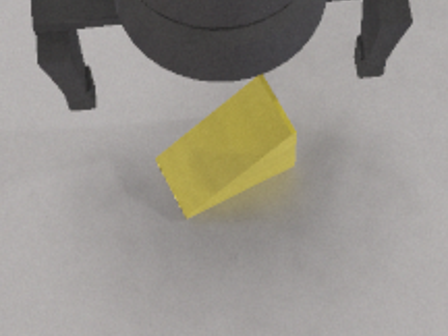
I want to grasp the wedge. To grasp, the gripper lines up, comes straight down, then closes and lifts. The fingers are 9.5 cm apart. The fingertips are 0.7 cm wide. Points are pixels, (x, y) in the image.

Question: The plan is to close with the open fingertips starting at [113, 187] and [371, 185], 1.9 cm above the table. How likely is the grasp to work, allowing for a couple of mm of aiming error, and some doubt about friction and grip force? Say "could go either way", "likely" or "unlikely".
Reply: unlikely
